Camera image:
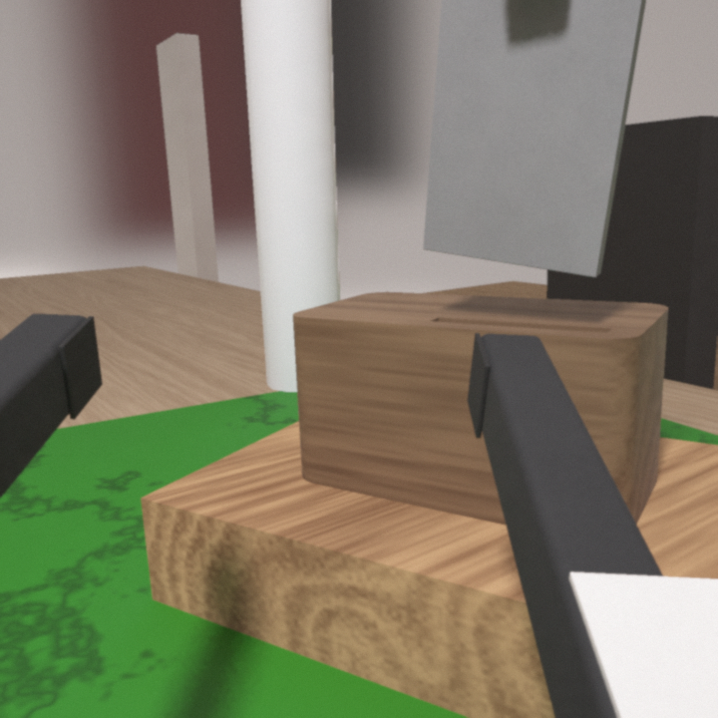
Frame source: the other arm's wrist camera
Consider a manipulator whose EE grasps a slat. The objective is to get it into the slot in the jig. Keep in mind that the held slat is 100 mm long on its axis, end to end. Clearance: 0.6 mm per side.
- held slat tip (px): x=507, y=261
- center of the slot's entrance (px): x=516, y=324
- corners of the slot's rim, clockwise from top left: x=429, y=321, x=438, y=317, x=612, y=328, x=607, y=332
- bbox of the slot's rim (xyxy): [429, 317, 612, 332]
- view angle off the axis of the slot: 79°
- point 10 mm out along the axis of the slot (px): x=516, y=289
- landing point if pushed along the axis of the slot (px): x=506, y=323
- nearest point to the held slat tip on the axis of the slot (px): x=517, y=261
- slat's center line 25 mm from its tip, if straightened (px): x=508, y=167
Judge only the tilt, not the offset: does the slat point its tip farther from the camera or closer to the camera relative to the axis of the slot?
farther
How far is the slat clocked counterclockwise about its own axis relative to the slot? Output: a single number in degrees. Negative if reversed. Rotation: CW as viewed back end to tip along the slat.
0
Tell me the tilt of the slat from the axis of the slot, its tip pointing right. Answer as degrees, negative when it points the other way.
-6
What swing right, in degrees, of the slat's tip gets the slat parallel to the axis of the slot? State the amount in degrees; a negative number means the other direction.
6
